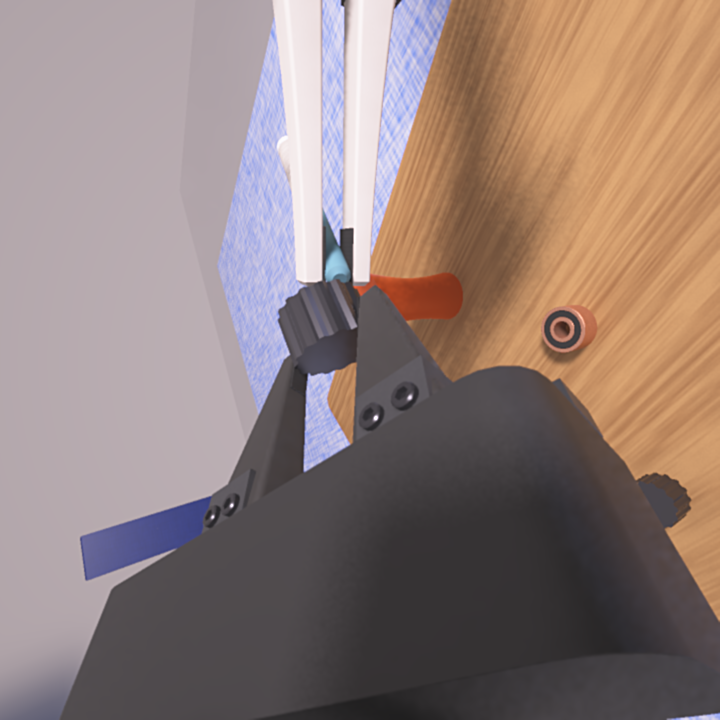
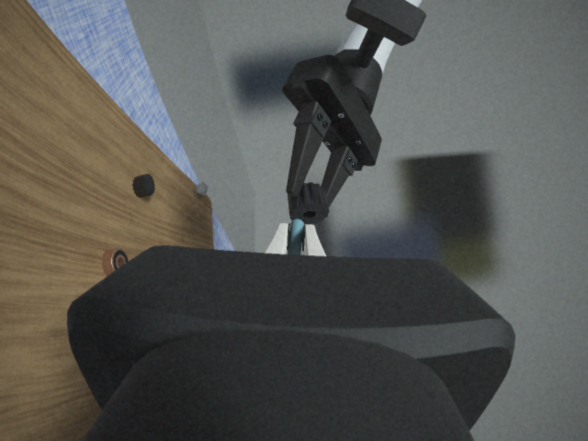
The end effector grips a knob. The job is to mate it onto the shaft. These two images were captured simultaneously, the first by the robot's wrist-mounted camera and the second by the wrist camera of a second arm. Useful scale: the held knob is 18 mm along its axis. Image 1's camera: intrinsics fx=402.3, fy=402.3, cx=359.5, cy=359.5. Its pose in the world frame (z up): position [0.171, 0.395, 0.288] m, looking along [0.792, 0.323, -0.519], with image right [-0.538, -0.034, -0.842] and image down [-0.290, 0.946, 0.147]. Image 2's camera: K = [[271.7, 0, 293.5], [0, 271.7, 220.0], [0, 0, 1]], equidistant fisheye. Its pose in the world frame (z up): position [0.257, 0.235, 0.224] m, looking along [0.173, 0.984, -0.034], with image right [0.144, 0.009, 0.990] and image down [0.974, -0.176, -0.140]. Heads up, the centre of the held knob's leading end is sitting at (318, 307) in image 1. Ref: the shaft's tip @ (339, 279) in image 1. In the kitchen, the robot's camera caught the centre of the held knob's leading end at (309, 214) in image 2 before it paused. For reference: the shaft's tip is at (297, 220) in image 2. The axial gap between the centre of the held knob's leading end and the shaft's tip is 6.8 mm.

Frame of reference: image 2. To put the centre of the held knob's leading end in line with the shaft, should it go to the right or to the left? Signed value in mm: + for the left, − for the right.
+7.5
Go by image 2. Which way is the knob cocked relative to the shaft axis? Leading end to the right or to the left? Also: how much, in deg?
12° right
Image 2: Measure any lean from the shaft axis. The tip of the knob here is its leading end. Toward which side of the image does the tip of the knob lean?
Right
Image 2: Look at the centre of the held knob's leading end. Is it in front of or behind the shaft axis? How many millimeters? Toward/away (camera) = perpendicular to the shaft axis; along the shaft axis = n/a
6.5 mm behind
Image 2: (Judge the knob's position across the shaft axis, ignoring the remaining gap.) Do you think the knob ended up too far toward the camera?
No
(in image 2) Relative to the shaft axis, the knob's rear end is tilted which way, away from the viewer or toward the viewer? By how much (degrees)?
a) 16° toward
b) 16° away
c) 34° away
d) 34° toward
b
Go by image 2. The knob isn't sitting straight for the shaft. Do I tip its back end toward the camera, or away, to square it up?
Toward
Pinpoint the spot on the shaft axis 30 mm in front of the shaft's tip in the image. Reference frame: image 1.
(362, 339)
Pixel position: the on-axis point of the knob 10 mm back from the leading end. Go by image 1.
(329, 332)
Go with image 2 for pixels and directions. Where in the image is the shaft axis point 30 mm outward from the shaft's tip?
(302, 179)
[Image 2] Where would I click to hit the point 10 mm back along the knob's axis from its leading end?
(307, 203)
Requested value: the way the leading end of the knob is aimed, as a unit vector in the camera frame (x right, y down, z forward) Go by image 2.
[0.10, 0.85, -0.52]
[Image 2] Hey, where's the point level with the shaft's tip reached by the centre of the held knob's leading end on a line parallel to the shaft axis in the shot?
(308, 224)
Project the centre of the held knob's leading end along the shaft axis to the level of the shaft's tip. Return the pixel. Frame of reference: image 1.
(314, 295)
